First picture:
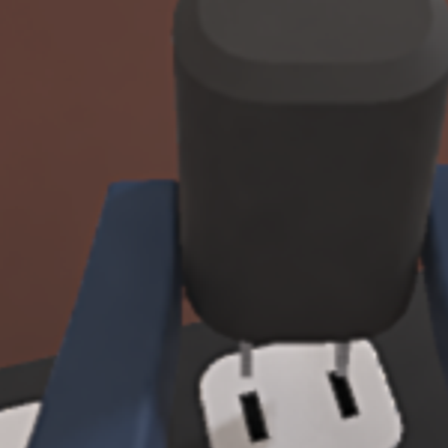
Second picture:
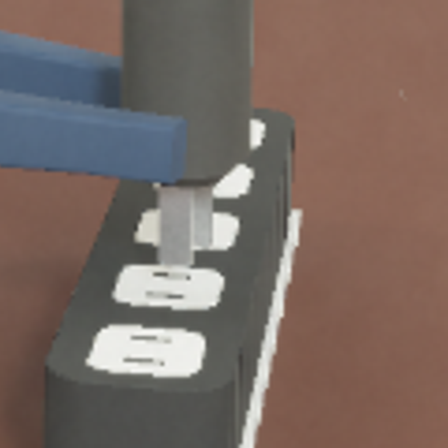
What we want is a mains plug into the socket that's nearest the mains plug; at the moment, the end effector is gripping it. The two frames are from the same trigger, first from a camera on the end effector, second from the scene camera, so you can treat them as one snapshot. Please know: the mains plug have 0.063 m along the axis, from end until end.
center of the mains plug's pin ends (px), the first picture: (293, 357)
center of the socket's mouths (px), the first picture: (298, 404)

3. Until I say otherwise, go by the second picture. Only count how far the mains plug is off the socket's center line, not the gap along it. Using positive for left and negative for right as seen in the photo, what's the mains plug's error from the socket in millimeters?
-3.1 mm

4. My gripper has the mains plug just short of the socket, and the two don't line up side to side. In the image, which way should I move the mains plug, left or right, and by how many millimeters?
Left, 3.1 mm

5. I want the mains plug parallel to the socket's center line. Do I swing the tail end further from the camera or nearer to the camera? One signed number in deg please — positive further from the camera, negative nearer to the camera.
2

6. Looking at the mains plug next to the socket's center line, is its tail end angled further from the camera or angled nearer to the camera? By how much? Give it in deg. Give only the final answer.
nearer, 2 deg
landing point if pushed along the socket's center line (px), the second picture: (184, 286)
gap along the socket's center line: 6.5 mm
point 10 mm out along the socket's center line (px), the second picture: (170, 237)
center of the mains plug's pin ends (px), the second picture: (185, 255)
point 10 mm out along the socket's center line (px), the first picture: (298, 362)
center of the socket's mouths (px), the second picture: (168, 285)

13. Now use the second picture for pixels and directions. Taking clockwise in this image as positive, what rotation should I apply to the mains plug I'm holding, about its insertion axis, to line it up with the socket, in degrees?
-13°

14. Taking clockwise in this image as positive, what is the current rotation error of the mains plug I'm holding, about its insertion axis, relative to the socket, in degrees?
+13°
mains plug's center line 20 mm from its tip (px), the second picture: (186, 159)
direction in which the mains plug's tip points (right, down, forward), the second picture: [0.04, 0.96, 0.29]
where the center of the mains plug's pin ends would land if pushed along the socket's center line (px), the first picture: (293, 384)
